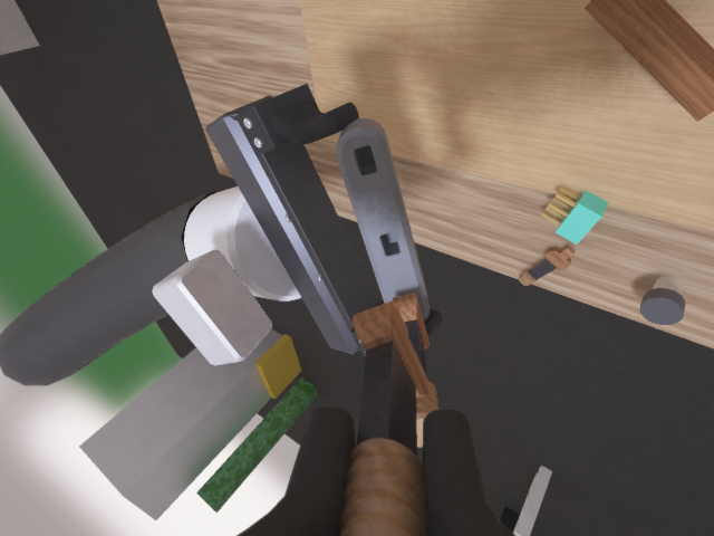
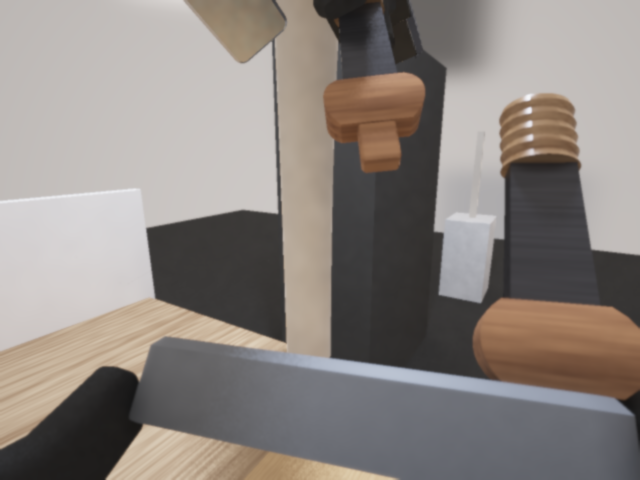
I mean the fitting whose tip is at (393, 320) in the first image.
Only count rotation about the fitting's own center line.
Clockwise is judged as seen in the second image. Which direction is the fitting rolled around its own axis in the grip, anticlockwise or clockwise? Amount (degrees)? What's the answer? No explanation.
clockwise, 22 degrees
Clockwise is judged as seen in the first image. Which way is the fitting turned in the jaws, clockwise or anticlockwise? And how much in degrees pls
anticlockwise, 22 degrees
